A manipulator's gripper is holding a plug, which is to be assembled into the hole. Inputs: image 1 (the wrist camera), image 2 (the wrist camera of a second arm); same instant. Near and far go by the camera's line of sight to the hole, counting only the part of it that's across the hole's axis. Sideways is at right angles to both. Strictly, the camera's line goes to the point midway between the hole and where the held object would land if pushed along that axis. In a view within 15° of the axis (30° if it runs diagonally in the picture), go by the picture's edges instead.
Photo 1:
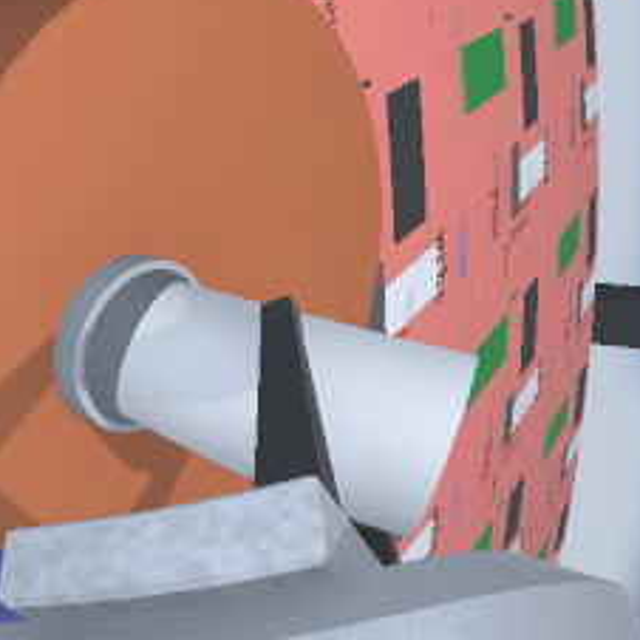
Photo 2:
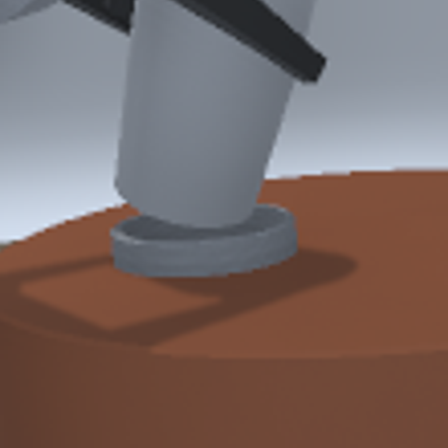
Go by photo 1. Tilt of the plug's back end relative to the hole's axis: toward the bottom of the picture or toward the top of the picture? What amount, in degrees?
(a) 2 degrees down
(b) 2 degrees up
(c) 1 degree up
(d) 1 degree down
a
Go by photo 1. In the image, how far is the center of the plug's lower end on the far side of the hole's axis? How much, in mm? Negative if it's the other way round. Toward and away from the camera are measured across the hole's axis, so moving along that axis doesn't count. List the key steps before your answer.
Photo 1: tip at (156, 350), hole at (149, 348)
Photo 2: tip at (184, 194), hole at (202, 221)
Let g be the gap along the axis, d the offset away from photo 1's camera, and s the offset downward in photo 1
s ≈ -0.2 mm
In photo 1 it looks 1.0 mm out along the axis: 0.76 g + 0.65 d = 1.0
In photo 2 it looks 4.6 mm out along the axis: 0.98 g - 0.13 d - 0.16 s = 4.6
Solving: g = 4.2 mm, d = -3.4 mm
So: -3.4
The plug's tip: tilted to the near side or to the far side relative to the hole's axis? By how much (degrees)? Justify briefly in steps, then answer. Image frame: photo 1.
If it were straight, the plug would be seen about 50° from end-on
It's seen about 71° from end-on
Its back end leans 71 - 50 = 21° to the far side, so its tip points to the near side
So: Near side, 21 degrees
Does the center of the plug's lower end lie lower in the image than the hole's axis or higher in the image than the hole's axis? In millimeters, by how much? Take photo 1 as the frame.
Higher, 0.2 mm
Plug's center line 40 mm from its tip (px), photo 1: (412, 438)
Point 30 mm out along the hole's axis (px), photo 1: (309, 402)
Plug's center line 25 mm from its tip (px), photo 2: (214, 49)
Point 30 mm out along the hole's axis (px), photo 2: (186, 33)
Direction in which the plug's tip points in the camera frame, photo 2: [-0.17, 0.83, 0.54]
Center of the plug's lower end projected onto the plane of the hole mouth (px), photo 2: (186, 220)
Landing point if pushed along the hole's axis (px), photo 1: (136, 342)
